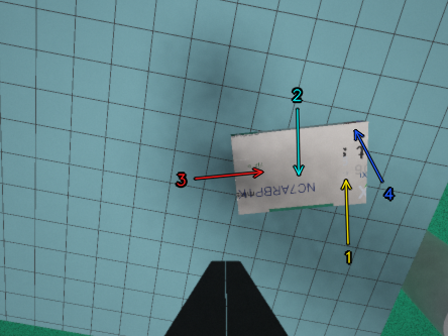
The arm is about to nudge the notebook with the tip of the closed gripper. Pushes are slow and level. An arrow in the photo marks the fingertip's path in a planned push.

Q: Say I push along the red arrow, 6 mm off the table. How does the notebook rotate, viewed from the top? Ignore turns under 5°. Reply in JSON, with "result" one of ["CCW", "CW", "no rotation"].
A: {"result": "no rotation"}
